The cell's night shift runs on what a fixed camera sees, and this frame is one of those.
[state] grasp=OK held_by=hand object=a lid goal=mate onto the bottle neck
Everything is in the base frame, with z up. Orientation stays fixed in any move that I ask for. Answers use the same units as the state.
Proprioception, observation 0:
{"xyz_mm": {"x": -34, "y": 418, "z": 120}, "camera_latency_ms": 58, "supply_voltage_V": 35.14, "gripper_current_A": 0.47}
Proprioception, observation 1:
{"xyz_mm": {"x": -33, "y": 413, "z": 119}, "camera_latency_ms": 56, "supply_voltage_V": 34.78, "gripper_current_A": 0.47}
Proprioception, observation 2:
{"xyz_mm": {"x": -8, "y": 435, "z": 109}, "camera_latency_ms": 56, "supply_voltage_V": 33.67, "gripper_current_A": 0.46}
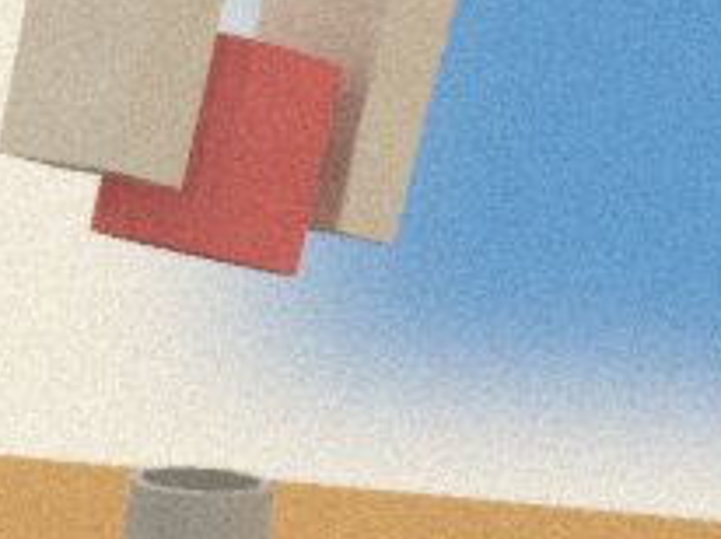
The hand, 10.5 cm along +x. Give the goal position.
{"x": 97, "y": 435, "z": 109}
